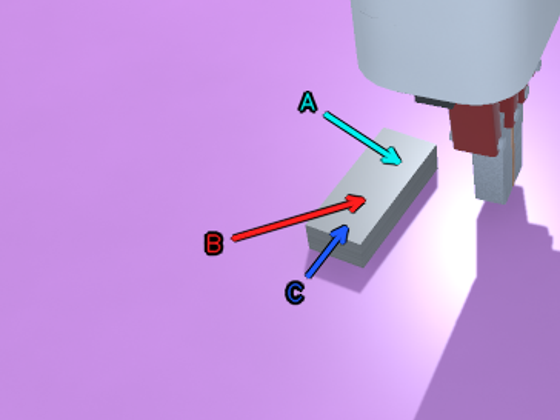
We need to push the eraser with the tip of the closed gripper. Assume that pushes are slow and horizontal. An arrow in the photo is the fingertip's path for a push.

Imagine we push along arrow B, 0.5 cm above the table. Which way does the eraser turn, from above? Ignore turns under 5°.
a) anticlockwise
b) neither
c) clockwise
a
